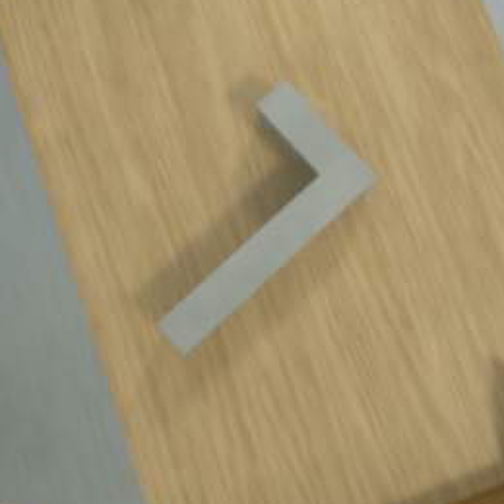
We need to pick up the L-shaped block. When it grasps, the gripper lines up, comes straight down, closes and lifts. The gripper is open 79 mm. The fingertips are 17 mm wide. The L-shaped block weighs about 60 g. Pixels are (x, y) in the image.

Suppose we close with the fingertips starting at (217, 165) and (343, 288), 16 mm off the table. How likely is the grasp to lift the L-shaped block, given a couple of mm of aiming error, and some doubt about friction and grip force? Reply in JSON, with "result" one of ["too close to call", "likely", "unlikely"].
{"result": "likely"}
